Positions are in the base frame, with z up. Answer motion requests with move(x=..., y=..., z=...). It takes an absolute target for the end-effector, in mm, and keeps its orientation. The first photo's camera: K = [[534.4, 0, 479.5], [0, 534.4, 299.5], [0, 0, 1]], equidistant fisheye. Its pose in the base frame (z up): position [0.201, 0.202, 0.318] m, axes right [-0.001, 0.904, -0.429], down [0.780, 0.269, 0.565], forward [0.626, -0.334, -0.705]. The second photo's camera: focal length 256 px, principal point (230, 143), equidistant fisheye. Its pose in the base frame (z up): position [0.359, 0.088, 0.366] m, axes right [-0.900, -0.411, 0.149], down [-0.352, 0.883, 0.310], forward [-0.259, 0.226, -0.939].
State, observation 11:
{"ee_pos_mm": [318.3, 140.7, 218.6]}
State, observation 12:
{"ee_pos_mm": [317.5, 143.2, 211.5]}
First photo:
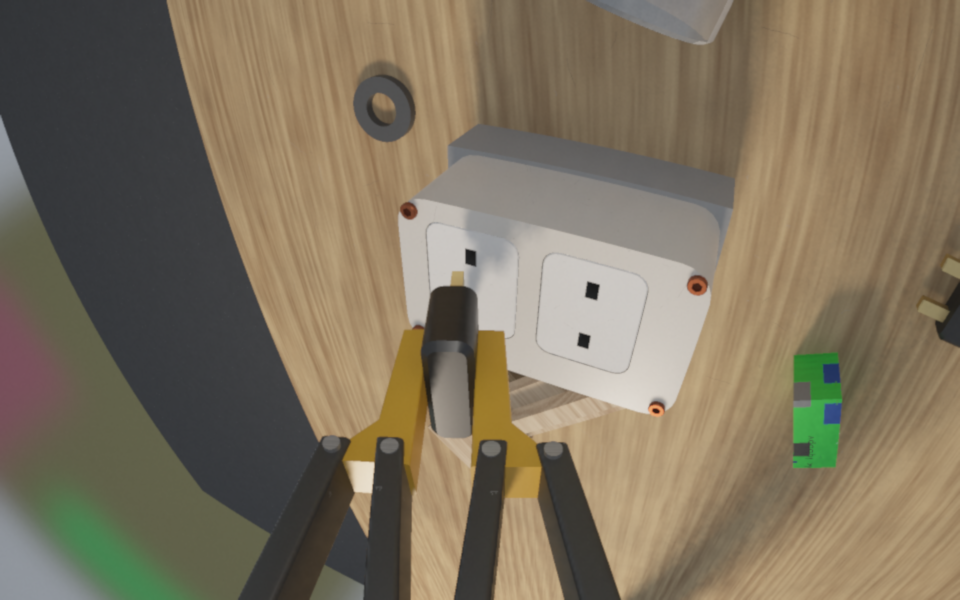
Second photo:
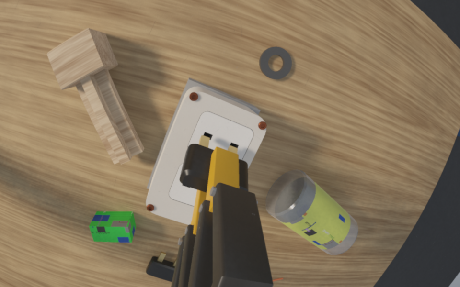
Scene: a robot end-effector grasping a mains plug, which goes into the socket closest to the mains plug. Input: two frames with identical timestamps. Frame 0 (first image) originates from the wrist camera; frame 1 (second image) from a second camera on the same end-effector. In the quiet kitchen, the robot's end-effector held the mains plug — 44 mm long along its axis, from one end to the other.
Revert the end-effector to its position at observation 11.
move(x=318.3, y=140.7, z=218.6)
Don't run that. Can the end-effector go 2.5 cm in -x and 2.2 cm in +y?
move(x=292.5, y=165.2, z=211.5)
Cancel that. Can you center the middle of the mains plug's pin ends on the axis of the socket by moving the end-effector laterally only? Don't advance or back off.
move(x=314.6, y=143.3, z=211.5)
